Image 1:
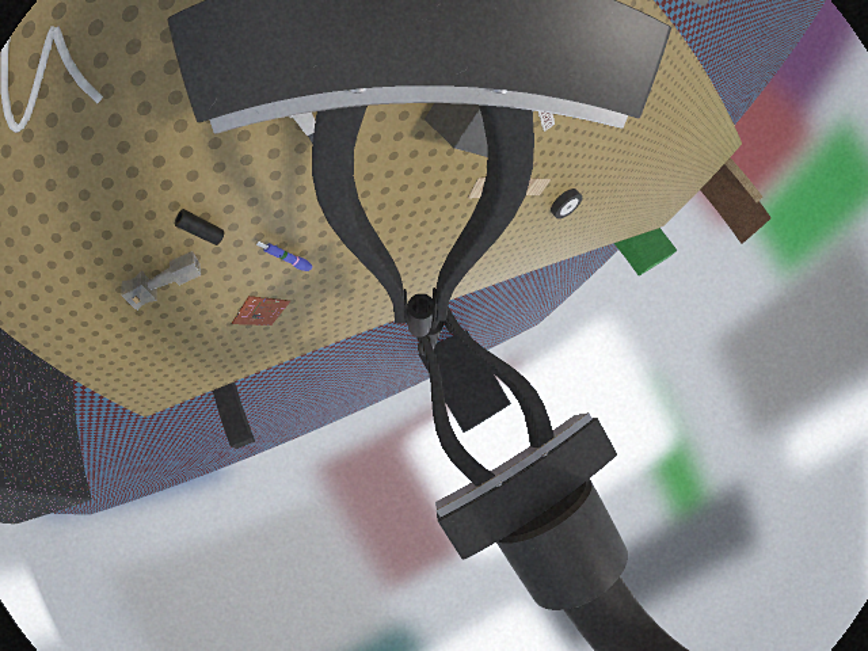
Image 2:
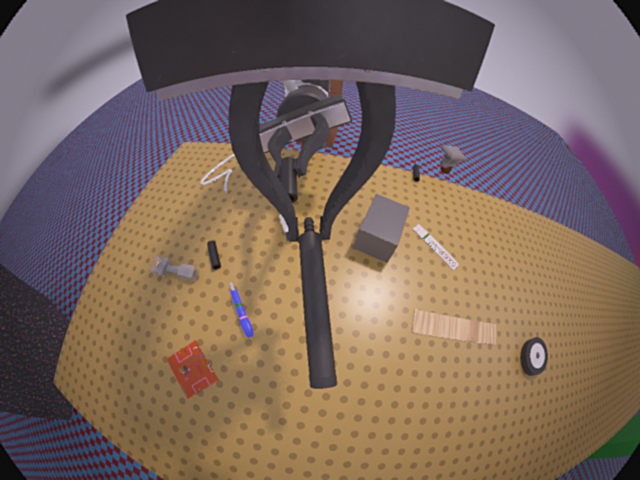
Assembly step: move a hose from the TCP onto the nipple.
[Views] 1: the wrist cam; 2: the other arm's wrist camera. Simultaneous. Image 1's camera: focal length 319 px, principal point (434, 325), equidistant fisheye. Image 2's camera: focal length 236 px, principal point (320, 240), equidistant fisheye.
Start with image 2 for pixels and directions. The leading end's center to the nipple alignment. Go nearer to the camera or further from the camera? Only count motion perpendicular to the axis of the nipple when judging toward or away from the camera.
Further
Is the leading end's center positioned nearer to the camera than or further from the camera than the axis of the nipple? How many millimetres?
3.7 mm nearer
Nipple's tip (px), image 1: (433, 318)
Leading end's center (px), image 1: (419, 326)
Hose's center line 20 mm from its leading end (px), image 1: (420, 317)
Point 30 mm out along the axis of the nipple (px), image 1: (437, 304)
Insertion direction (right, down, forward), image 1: [-0.07, 0.24, 0.97]
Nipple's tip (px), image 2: (308, 219)
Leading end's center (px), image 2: (289, 198)
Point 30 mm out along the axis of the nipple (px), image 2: (305, 186)
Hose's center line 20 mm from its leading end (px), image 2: (288, 178)
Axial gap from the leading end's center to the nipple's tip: 16.3 mm
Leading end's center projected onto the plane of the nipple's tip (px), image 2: (289, 217)
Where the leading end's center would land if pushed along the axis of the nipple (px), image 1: (418, 332)
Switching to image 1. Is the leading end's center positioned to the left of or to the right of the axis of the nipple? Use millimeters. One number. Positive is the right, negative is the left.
-9.9
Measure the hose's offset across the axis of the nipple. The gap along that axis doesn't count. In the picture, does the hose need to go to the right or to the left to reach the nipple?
It needs to go to the right.
